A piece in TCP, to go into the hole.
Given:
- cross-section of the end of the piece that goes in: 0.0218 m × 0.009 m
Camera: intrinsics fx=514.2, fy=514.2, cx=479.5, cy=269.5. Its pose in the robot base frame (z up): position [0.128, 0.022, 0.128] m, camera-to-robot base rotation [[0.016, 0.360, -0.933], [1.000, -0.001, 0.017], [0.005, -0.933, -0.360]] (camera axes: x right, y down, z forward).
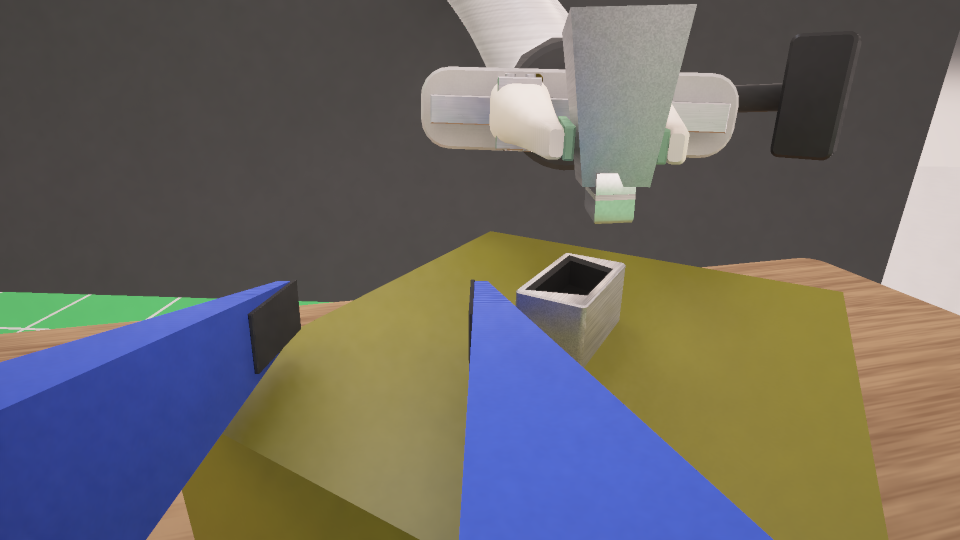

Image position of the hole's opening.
(574, 275)
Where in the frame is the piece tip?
(607, 216)
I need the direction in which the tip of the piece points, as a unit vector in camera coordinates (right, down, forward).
[0.00, 0.96, 0.27]
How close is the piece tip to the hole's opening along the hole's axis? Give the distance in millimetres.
14.8 mm
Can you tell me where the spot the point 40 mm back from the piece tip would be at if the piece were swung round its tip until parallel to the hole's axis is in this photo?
(625, 32)
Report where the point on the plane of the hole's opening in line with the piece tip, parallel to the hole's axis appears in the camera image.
(602, 273)
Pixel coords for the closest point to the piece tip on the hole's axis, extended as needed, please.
(578, 217)
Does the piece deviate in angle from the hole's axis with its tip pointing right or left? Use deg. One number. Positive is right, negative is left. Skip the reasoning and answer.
2
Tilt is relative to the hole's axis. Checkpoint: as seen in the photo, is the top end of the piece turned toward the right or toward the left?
left
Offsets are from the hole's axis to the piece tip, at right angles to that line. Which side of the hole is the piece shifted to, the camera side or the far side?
The far side, 3.2 mm.
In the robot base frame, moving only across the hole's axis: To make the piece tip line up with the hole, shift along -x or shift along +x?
+x
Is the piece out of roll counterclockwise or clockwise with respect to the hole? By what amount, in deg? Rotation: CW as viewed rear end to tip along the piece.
Counterclockwise, 25°
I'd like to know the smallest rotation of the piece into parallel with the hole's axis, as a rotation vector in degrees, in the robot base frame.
[0, 5, 0]
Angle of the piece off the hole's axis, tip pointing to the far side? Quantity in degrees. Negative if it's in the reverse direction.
-5
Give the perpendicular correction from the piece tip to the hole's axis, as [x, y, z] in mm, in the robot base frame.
[1.5, -7.3, 0.0]
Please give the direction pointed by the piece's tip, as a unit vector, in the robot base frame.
[0.09, 0.01, -1.00]
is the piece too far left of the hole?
no
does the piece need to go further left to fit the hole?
yes
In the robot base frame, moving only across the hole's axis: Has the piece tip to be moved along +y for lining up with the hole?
No
